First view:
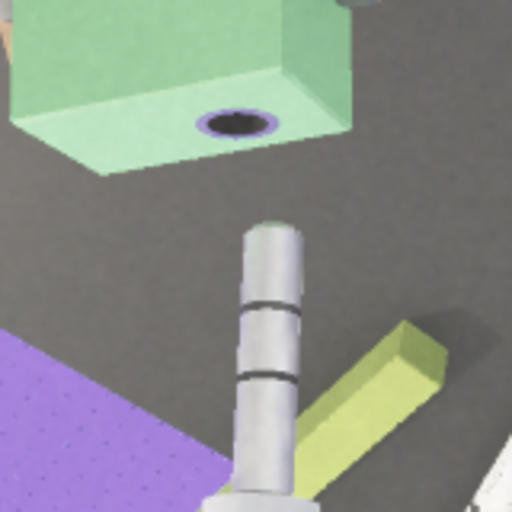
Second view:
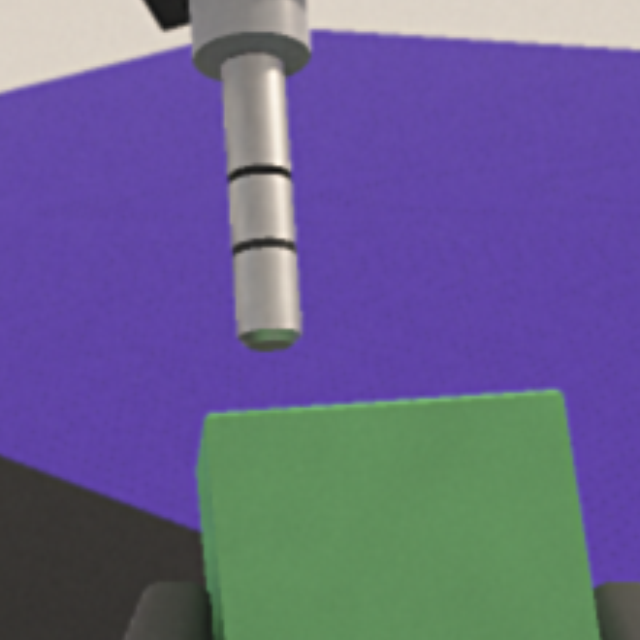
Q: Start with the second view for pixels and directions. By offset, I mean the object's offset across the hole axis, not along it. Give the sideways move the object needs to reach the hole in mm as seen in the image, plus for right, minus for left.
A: +3 mm
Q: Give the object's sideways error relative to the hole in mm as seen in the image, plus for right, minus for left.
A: -3 mm
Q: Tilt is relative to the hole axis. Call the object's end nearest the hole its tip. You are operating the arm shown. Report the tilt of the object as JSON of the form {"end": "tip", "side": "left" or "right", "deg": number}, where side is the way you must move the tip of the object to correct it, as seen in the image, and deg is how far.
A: {"end": "tip", "side": "right", "deg": 2}
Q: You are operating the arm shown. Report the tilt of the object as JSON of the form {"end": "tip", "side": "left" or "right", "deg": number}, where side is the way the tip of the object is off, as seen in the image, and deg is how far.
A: {"end": "tip", "side": "left", "deg": 2}
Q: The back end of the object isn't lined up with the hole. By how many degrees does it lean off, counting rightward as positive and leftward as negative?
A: +2°
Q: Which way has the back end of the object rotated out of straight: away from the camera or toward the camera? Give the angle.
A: Toward the camera, 4°
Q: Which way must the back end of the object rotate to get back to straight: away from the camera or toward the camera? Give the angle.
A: Away from the camera, 4°
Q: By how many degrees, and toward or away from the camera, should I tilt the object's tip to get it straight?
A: 4 degrees, toward the camera.
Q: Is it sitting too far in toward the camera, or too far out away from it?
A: Too far out away from it
